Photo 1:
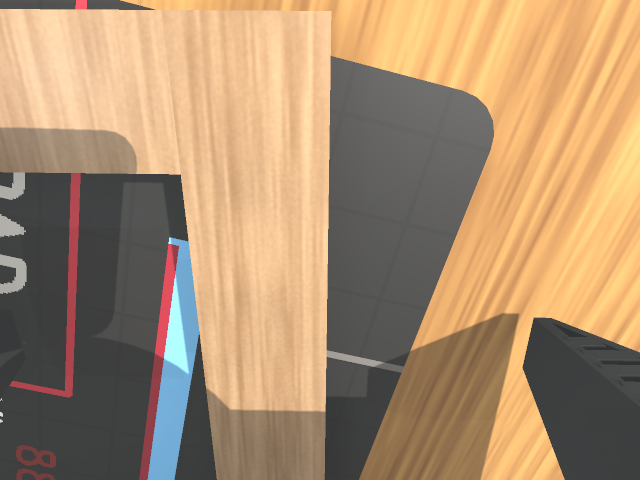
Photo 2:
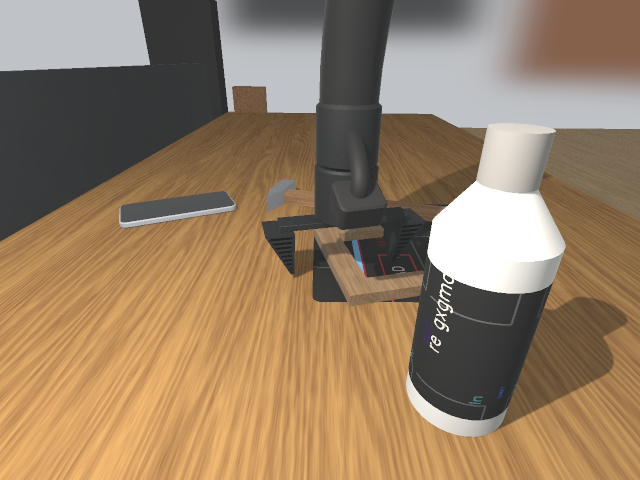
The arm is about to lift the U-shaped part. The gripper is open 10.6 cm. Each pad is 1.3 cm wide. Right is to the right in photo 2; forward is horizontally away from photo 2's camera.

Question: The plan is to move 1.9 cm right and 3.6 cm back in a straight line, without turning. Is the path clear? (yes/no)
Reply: no
